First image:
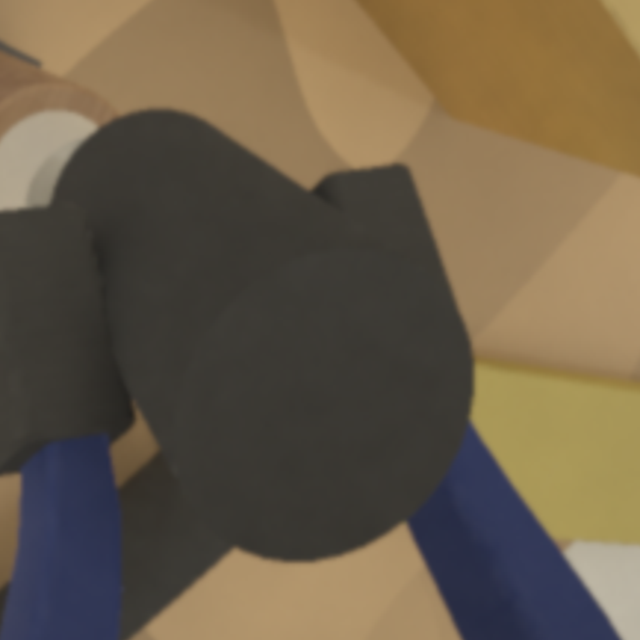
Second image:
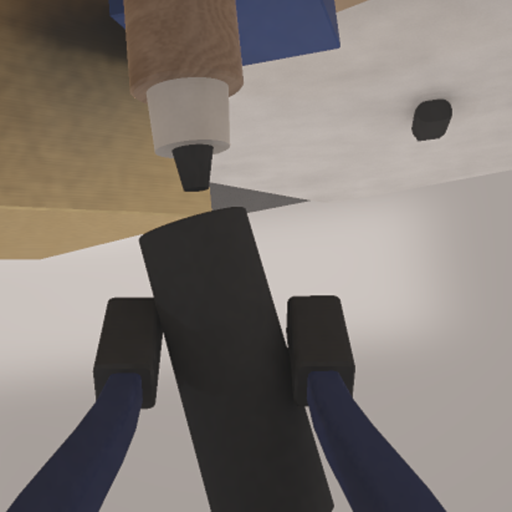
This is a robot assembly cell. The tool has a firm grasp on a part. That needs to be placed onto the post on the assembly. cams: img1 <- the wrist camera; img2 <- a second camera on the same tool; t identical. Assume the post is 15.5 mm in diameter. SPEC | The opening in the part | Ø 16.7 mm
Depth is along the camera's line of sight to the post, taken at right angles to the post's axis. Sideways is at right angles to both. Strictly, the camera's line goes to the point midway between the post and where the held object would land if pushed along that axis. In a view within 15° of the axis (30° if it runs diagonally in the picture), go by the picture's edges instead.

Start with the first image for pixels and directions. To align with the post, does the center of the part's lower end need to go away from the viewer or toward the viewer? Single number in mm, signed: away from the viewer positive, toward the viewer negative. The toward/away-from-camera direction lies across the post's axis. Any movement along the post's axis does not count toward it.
0
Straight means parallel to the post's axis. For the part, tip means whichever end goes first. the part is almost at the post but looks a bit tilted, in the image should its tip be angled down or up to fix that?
its tip should be angled down.
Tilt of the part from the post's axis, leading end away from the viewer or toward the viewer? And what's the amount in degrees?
away, 10°
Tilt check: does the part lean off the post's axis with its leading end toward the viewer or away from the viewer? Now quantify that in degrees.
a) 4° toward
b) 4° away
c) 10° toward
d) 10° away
d
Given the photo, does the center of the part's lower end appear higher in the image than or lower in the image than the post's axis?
higher
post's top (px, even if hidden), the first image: (115, 222)
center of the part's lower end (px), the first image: (151, 216)
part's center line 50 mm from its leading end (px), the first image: (316, 396)
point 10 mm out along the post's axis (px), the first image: (155, 248)
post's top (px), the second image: (196, 189)
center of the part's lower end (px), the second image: (192, 223)
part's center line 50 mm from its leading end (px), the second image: (272, 505)
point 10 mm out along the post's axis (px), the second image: (201, 244)
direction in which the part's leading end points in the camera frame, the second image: [-0.29, -0.94, 0.20]
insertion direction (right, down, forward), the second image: [-0.10, -0.97, 0.22]
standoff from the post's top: 6 mm
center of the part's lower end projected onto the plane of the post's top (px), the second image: (189, 192)
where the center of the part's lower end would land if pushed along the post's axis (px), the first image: (128, 202)
